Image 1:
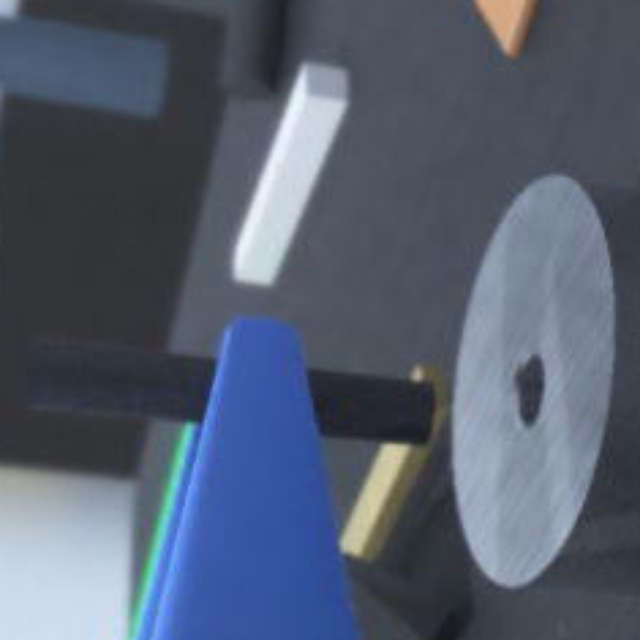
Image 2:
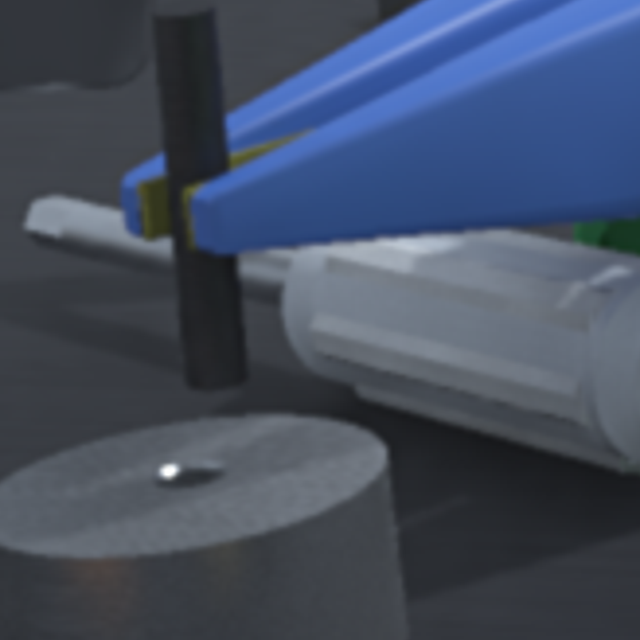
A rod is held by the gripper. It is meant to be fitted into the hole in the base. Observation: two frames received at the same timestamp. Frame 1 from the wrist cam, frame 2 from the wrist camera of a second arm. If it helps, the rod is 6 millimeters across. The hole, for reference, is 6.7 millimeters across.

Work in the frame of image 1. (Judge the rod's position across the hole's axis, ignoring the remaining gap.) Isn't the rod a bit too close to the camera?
No
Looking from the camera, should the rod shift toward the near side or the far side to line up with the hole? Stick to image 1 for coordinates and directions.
Near side
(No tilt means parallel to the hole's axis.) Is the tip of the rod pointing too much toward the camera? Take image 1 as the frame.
Yes
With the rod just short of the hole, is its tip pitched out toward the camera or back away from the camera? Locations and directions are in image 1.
Out toward the camera
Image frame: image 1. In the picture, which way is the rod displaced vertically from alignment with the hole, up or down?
Down
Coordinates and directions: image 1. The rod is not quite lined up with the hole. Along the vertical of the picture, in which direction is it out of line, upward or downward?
Downward
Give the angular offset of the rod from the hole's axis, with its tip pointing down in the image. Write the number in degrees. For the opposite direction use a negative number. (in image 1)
-1
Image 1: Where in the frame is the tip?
(427, 414)
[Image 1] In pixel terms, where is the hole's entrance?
(528, 390)
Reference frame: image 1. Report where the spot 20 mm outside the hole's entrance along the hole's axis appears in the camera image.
(315, 362)
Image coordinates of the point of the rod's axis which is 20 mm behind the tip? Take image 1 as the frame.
(206, 390)
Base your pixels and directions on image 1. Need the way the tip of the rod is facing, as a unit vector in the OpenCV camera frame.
[0.98, 0.12, 0.16]
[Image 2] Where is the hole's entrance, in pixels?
(190, 475)
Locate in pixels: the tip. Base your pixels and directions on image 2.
(216, 379)
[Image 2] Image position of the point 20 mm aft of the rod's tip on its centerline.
(197, 169)
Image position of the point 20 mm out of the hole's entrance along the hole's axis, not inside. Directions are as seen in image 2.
(164, 262)
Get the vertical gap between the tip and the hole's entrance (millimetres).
8.8 mm
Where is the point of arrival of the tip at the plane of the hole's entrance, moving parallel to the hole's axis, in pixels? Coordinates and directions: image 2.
(228, 472)
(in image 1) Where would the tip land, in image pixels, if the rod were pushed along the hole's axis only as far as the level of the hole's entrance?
(517, 425)
